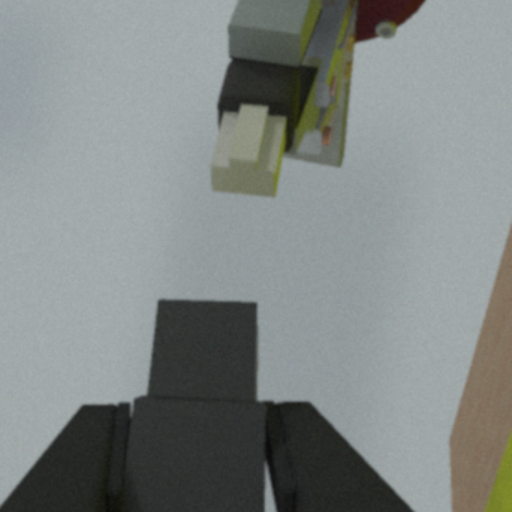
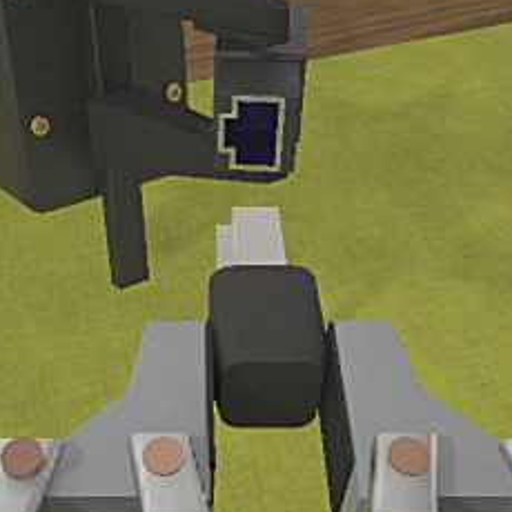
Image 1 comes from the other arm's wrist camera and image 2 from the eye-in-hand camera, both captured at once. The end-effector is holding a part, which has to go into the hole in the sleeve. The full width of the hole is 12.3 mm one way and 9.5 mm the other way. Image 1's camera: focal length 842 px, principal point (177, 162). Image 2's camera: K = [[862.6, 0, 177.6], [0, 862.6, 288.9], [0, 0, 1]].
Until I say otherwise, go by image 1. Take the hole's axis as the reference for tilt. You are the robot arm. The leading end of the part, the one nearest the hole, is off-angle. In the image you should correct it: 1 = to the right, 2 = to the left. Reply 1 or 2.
1

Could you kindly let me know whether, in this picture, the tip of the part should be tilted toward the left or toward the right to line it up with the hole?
The tip should be tilted toward the right.

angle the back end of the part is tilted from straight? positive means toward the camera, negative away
-5°

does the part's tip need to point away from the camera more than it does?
yes

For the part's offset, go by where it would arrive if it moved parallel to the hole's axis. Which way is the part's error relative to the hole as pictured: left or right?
Right
